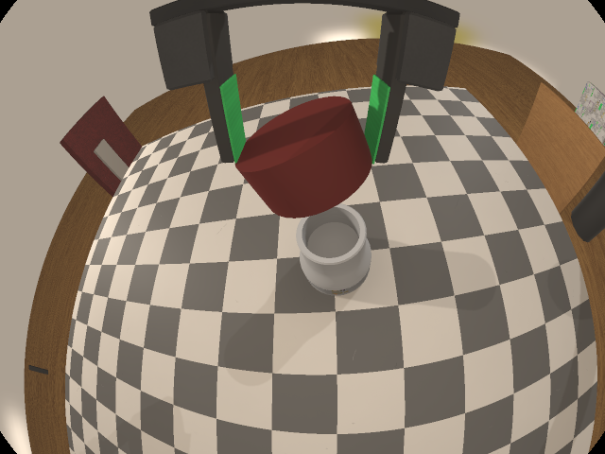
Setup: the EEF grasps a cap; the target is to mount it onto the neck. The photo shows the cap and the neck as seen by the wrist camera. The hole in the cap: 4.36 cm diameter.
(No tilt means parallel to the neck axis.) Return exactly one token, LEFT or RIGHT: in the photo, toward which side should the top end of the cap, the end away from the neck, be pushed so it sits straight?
RIGHT

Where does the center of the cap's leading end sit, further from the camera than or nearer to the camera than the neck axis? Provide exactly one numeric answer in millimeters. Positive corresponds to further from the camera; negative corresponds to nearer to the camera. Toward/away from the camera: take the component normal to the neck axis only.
-1

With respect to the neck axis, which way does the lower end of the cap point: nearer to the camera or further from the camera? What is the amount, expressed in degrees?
11° nearer

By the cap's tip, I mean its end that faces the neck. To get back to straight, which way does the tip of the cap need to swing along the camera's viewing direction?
Away from the camera

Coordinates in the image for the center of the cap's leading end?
[316, 173]

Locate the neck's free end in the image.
[330, 230]

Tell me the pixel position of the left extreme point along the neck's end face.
[297, 237]

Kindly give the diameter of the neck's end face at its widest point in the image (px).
68

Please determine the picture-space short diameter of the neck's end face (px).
59

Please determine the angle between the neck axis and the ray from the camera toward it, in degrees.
30

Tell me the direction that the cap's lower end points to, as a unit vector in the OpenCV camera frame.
[0.45, 0.60, 0.66]

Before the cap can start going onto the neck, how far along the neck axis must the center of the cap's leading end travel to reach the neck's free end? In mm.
50 mm

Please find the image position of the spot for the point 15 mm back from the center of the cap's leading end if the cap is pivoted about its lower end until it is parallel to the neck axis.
[309, 145]

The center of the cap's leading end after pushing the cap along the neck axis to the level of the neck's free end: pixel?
[329, 232]

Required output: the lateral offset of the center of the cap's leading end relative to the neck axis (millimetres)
1
